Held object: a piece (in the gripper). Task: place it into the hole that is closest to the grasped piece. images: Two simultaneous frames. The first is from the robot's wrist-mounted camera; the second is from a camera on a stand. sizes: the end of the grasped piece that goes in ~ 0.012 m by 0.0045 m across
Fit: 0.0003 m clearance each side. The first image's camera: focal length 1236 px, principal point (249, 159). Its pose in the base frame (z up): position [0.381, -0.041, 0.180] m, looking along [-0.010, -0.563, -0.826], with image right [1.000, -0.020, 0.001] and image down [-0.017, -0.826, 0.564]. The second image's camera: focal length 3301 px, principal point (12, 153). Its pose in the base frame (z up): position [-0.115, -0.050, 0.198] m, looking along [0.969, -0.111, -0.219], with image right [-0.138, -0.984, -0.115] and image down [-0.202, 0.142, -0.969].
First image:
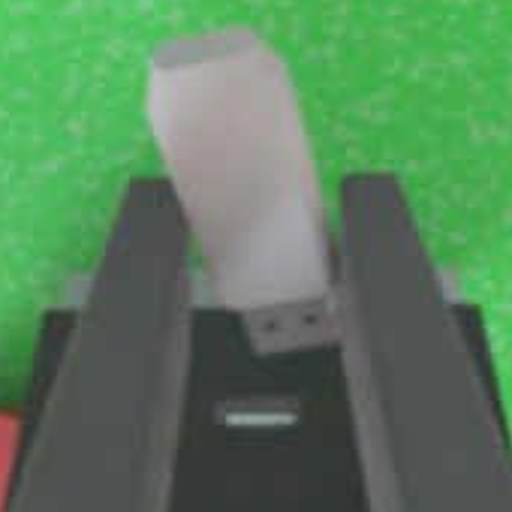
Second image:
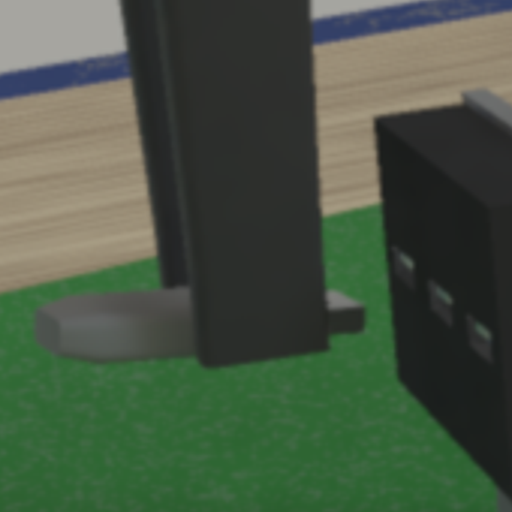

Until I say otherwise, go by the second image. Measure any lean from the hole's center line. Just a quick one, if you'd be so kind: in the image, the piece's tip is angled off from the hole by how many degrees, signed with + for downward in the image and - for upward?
+4°
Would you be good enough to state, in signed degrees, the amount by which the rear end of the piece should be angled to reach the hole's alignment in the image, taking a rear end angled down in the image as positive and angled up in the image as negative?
+4°
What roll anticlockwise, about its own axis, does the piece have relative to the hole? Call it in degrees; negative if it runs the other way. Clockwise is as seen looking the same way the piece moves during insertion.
0
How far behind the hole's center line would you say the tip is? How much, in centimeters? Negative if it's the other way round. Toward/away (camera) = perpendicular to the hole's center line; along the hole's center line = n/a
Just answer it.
0.55
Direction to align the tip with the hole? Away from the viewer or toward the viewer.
Toward
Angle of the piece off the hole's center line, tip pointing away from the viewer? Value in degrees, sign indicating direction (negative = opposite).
14
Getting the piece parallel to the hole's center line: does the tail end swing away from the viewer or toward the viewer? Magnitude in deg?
14 degrees away
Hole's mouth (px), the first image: (260, 410)
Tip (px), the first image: (298, 336)
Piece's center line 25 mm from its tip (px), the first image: (257, 213)
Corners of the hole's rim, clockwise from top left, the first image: (217, 398), (302, 397), (304, 422), (217, 424)
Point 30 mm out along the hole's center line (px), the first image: (256, 248)
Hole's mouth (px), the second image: (440, 302)
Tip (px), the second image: (349, 311)
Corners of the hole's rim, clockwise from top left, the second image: (428, 277), (449, 296), (452, 327), (431, 307)
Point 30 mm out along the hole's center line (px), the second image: (256, 330)
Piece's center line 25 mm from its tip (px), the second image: (206, 321)
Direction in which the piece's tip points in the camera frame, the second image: [0.94, -0.05, 0.34]
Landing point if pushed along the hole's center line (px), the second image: (431, 298)
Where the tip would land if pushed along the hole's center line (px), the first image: (297, 406)
